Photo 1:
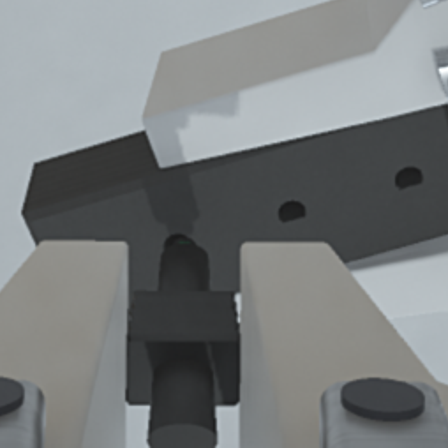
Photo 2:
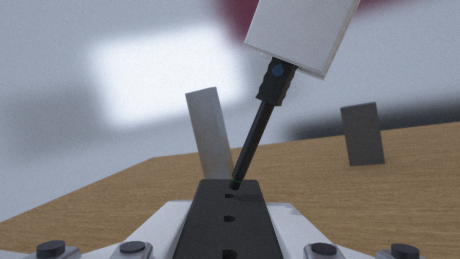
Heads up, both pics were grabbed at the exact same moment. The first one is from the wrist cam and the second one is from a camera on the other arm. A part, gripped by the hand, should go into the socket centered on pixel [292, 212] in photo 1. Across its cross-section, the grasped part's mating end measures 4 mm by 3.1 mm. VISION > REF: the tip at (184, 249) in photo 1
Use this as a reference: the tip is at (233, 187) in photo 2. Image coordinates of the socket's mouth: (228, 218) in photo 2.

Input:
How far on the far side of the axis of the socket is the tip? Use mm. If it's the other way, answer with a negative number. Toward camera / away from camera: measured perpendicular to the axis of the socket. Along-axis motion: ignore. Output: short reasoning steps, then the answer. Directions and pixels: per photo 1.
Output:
Photo 1: tip at (184, 249), socket at (292, 212)
Photo 2: tip at (233, 187), socket at (228, 218)
Let g be the gap along the axis, d the offset away from photo 1's camera, and s the offset to the right in photo 1
s ≈ -16.8 mm
In photo 1 it looks 2.3 mm out along the axis: 0.57 g + 0.82 d + 0.08 s = 2.3
In photo 2 it looks 10.3 mm out along the axis: 0.91 g + 0.08 d - 0.41 s = 10.3
Solving: g = 3.6 mm, d = 2.0 mm
Final answer: 2.0
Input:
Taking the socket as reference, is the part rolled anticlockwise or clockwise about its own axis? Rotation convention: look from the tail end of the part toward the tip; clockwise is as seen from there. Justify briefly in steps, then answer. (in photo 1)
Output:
Across its tip, its midline runs from (171, 249) to (197, 249)
Matched to the socket, that would run from (172, 254) to (197, 245)
So it's rolled about 19° clockwise
Final answer: clockwise
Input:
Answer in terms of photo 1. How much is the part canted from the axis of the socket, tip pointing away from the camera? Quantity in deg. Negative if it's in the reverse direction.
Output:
21
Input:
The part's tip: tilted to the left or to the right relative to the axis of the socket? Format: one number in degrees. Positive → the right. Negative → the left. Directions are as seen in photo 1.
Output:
-2
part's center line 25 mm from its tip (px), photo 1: (184, 301)
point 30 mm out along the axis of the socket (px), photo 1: (320, 351)
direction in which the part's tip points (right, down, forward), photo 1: [-0.02, 0.00, 1.00]
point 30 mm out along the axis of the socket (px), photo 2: (229, 115)
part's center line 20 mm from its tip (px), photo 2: (254, 135)
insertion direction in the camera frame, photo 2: [-0.01, 0.99, 0.12]
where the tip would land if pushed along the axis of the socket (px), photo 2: (232, 197)
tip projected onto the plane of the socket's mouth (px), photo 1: (184, 235)
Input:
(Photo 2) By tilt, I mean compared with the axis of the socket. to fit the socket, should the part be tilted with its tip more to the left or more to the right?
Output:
right
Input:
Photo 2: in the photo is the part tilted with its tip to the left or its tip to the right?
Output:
left
